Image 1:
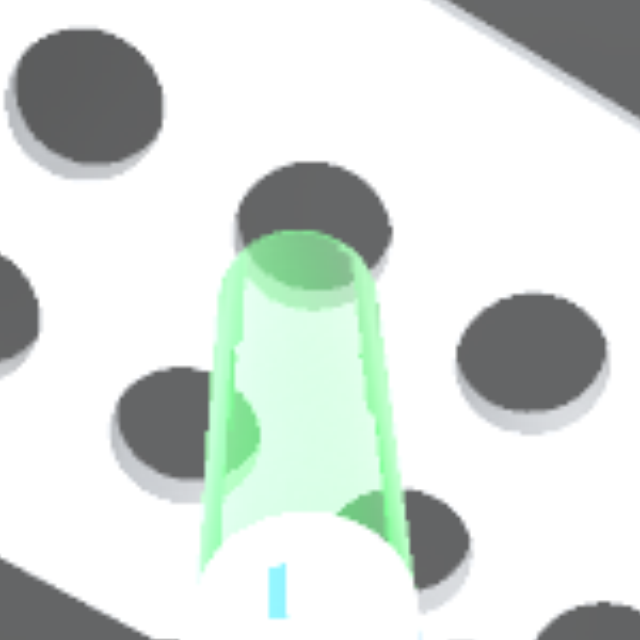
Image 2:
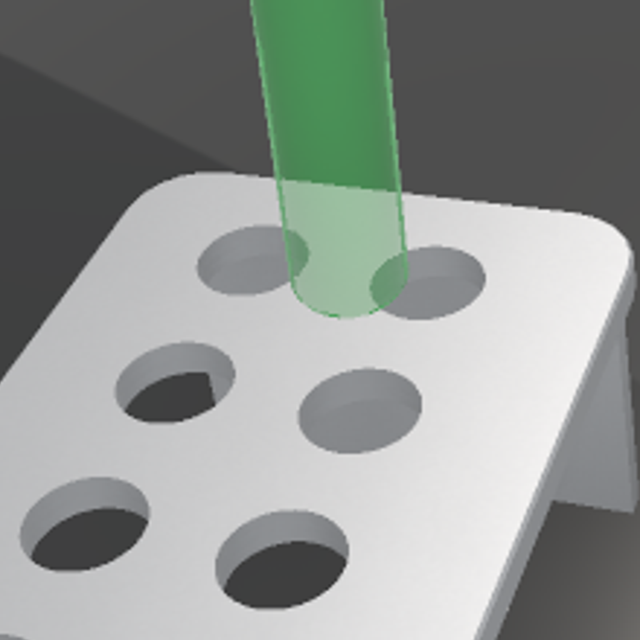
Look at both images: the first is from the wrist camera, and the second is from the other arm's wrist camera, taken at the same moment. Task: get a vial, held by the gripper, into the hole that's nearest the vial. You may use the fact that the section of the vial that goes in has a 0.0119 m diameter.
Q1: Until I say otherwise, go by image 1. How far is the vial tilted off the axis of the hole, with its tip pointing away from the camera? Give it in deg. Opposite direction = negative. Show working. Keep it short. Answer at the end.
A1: If it were straight, the vial would be seen about 23° from end-on
It's seen about 21° from end-on
Its tail end leans 23 - 21 = 2° nearer to the camera, so its tip points further from the camera
Final answer: 2
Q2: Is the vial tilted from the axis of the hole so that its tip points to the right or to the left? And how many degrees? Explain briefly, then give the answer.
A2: Tip at [297, 301]
30 mm back along its center line: [302, 474]
If it were straight, that would be at [265, 488]
The difference has a component of 33.9 px to the right
At about 16.31 px/mm, that's 33.9 / 16.31 = 2.1 mm
Its tail end leans asin(2.1 / 30) = 4° that way, so its tip points to the left
Final answer: 4 deg left
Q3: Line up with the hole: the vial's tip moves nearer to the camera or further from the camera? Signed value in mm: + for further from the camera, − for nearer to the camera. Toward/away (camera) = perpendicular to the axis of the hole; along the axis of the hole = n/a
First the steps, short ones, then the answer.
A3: Image 1: tip at [297, 301], hole at [312, 236]
Image 2: tip at [350, 281], hole at [360, 410]
Let g be the gap along the axis, d the offset away from image 1's camera, and s the offset to the right in image 1
s ≈ -0.3 mm
In image 1 it looks 4.9 mm out along the axis: 0.36 g + 0.93 d = 4.9
In image 2 it looks 12.8 mm out along the axis: 0.75 g + 0.07 d - 0.66 s = 12.8
Solving: g = 16.9 mm, d = -1.3 mm
Final answer: 1.3
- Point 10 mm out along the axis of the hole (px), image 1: [304, 282]
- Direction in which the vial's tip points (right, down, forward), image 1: [-0.08, -0.41, 0.91]
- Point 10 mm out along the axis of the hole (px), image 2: [347, 336]
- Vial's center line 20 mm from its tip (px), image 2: [331, 124]
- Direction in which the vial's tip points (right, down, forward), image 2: [0.06, 0.79, 0.61]
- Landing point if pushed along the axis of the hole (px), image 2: [371, 407]
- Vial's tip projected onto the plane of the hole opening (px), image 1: [311, 222]
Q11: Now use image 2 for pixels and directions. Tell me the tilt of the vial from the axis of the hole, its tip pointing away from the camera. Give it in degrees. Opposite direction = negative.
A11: 4
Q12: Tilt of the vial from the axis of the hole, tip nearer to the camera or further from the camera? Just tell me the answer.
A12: Further
